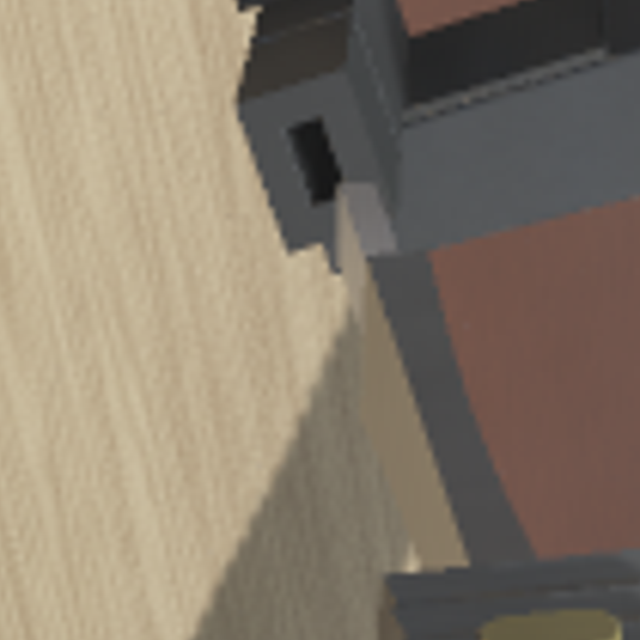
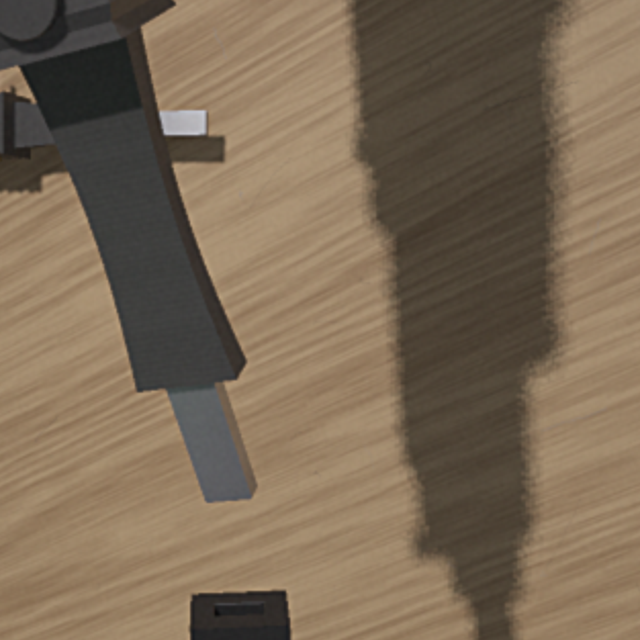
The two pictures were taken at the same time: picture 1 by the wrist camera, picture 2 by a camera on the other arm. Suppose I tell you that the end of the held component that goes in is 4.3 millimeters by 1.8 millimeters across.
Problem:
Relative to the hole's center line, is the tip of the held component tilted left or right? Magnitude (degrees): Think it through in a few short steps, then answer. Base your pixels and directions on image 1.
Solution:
Tip at (355, 219)
30 mm back along its center line: (469, 559)
If it were straight, that would be at (332, 438)
The difference has a component of 153.2 px right
At about 23.82 px/mm, that's 153.2 / 23.82 = 6.4 mm
Its back end leans asin(6.4 / 30) = 12° that way, so its tip points left
=> 12° left
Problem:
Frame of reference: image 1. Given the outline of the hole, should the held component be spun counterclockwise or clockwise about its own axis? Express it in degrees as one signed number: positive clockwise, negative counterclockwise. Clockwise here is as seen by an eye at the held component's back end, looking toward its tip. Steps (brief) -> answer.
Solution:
Across its tip, its midline runs from (337, 220) to (372, 217)
Matched to the hole, that would run from (338, 225) to (371, 212)
So it's rolled about 19° clockwise
=> -19
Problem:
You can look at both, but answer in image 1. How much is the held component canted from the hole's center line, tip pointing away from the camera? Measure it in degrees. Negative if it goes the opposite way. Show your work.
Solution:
Tip at (355, 219)
30 mm back along its center line: (469, 559)
If it were straight, that would be at (332, 438)
The difference has a component of 116.4 px away from the camera
At about 22.82 px/mm, that's 116.4 / 22.82 = 5.1 mm
Its back end leans asin(5.1 / 30) = 10° that way, so its tip points towards the camera
=> -10
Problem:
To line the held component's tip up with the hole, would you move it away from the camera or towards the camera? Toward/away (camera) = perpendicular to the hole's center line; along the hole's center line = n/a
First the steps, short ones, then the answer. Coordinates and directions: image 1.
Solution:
Image 1: tip at (355, 219), hole at (315, 162)
Image 2: tip at (232, 495), hole at (239, 608)
Let g be the gap along the axis, d the offset away from image 1's camera, and s the offset to the right in image 1
s ≈ 2.4 mm
In image 1 it looks 2.6 mm out along the axis: 0.29 g + 0.96 d - 0.02 s = 2.6
In image 2 it looks 9.4 mm out along the axis: 0.87 g + 0.21 d - 0.44 s = 9.4
Solving: g = 12.2 mm, d = -0.9 mm
=> Away
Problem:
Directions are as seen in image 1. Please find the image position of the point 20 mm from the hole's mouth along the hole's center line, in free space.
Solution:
(297, 281)
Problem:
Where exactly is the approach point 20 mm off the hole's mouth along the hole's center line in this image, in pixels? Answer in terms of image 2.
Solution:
(230, 398)
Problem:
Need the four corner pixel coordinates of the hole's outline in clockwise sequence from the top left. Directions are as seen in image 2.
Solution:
(214, 604), (263, 602), (264, 613), (214, 615)
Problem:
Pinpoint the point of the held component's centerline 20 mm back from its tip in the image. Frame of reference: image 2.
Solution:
(159, 281)
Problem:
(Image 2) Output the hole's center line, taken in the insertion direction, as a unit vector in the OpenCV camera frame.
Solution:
[0.04, 0.96, 0.29]
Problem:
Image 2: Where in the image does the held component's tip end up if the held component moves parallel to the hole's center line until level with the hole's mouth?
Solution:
(237, 623)
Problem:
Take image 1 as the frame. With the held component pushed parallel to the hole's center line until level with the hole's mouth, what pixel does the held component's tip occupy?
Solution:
(362, 150)
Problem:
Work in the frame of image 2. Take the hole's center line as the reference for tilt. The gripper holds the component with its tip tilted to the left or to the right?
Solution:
The tip is tilted to the right.
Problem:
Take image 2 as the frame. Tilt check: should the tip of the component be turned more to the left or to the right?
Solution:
left
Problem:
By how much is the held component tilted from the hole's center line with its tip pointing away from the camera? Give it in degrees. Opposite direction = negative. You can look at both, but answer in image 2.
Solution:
7
